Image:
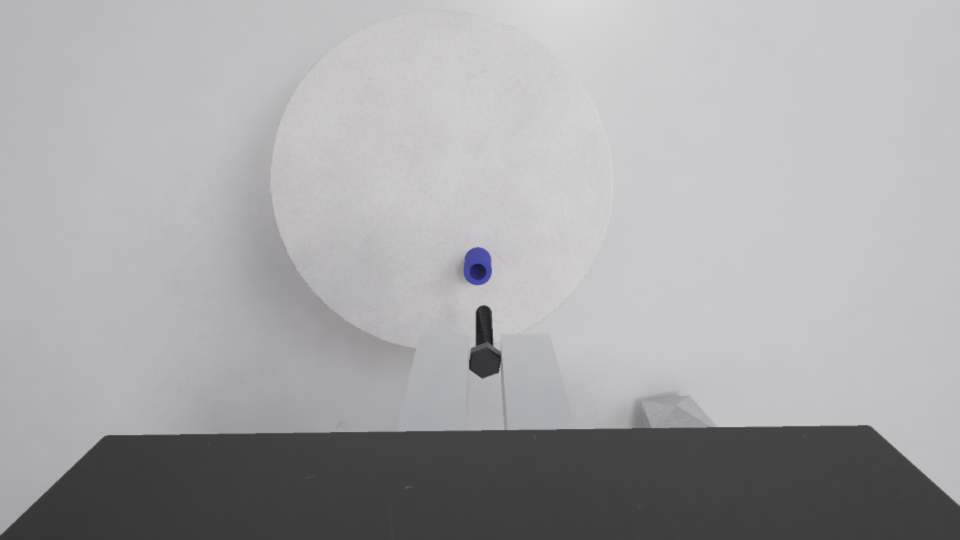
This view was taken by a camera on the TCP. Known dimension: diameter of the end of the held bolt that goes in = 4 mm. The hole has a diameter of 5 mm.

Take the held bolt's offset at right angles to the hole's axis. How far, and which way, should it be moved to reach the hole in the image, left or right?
2 mm left
